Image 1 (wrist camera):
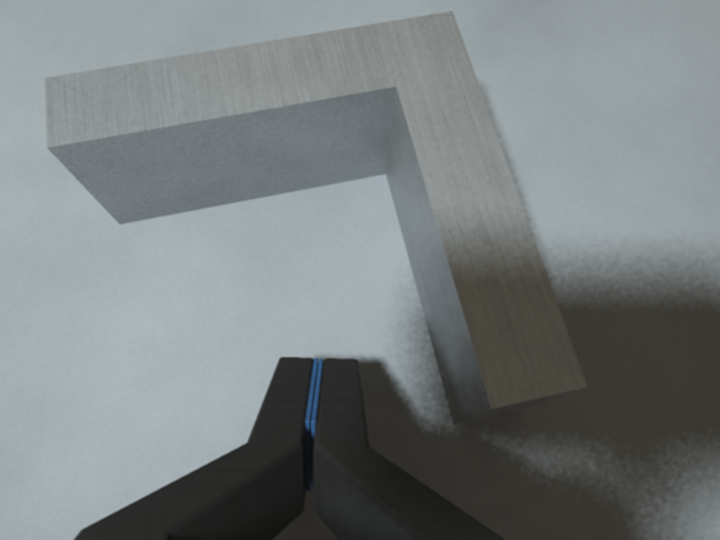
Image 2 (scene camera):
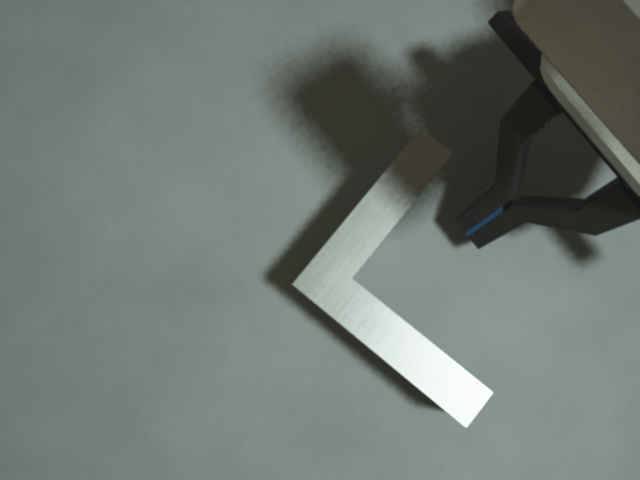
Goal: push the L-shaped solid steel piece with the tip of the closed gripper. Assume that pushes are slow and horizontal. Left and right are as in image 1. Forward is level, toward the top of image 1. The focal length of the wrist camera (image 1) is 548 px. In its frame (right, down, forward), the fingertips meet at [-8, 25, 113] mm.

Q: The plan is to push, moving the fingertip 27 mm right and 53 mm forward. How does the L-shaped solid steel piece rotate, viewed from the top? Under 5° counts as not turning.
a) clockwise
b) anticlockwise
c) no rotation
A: b
